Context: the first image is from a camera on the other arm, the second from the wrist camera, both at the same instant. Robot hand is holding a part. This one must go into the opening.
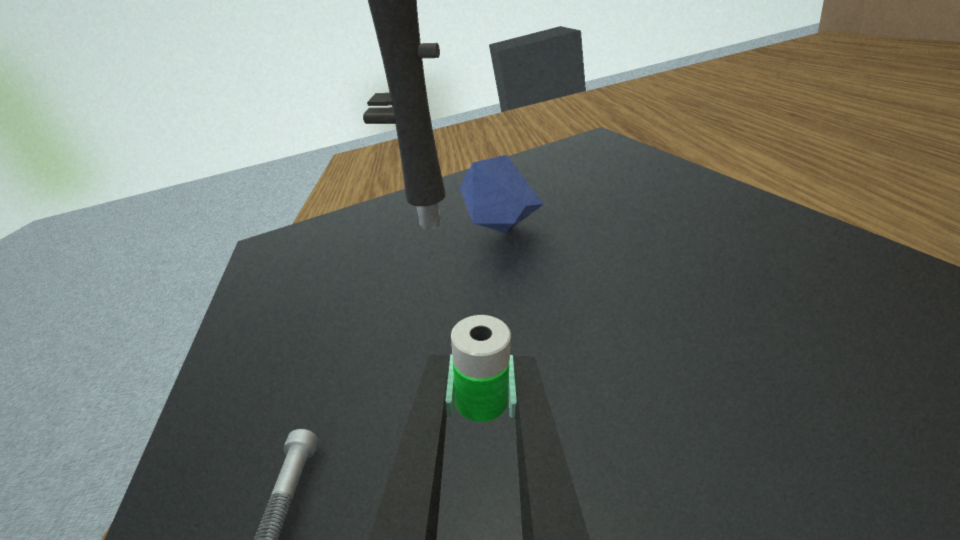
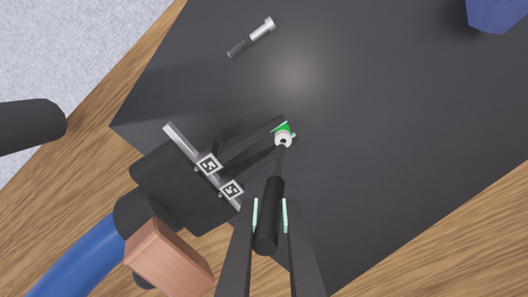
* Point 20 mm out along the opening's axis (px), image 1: (480, 259)
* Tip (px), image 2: (282, 144)
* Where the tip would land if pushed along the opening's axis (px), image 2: (280, 129)
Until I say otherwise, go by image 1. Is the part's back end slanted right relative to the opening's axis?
No
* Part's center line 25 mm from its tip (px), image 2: (278, 163)
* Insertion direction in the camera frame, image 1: [0.01, 0.83, 0.56]
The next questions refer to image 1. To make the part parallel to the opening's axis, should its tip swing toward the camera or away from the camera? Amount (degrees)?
Toward, 6 degrees
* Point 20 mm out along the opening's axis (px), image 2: (284, 153)
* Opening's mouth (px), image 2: (283, 141)
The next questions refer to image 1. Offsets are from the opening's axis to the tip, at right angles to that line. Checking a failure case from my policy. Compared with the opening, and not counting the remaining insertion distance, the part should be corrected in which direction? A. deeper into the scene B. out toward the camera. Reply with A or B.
B
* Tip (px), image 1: (430, 223)
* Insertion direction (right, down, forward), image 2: [0.02, -0.47, 0.88]
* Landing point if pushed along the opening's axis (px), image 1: (438, 322)
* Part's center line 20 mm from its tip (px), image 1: (414, 128)
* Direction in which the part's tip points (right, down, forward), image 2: [0.15, -0.48, 0.87]
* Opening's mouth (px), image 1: (480, 333)
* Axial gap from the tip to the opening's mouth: 26 mm
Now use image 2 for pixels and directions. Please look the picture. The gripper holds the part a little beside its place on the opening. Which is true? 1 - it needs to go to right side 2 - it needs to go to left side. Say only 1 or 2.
1
